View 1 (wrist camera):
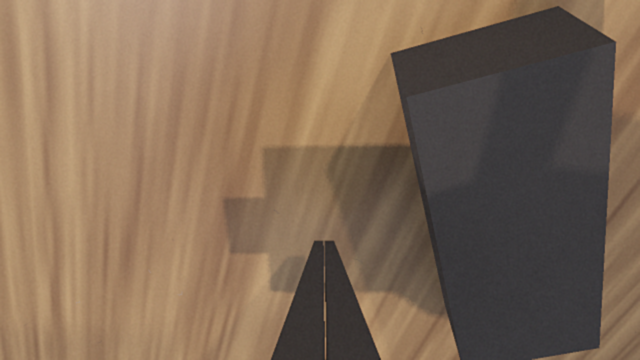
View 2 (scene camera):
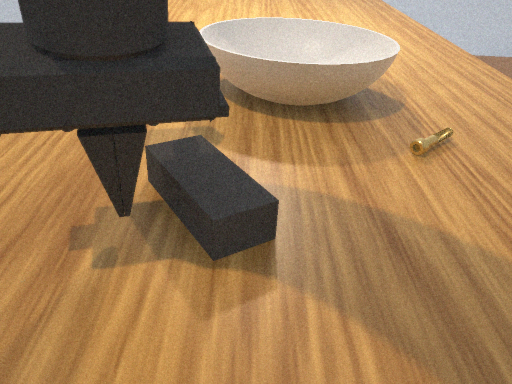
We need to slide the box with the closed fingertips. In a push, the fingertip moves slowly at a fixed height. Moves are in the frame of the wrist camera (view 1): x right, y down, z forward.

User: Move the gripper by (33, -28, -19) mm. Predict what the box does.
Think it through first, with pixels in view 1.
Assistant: The push goes from (324, 251) to (462, 144).
In view 1, it goes mostly right.
The center of mass is at (504, 213).
The push's line passes above the center of mass.
Pushing right, above the center of mass, turns it clockwise.
Answer: It slides, and turns clockwise by about 20° (seen from above).

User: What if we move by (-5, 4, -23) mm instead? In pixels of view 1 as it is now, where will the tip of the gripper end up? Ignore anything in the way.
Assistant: (302, 281)

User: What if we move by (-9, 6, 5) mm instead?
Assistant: (292, 268)

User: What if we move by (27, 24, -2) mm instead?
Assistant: (423, 340)
